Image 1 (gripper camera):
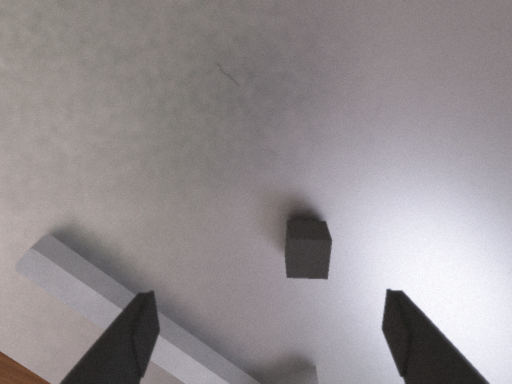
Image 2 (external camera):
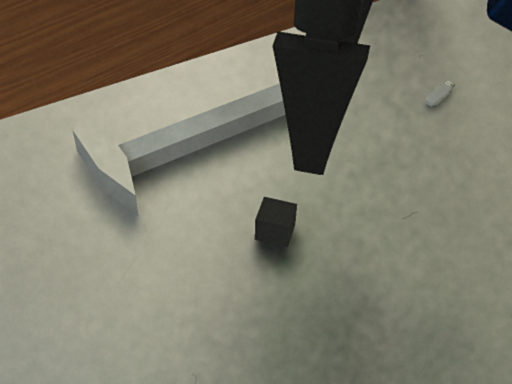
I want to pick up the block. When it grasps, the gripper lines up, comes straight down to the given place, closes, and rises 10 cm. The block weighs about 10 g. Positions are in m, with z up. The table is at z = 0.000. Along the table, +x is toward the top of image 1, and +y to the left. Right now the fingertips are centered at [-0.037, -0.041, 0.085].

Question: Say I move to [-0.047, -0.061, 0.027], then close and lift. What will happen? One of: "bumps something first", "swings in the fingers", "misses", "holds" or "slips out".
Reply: misses

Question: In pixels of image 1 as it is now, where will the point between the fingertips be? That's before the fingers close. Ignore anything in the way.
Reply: [309, 247]

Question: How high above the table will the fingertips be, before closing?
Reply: 0.027 m
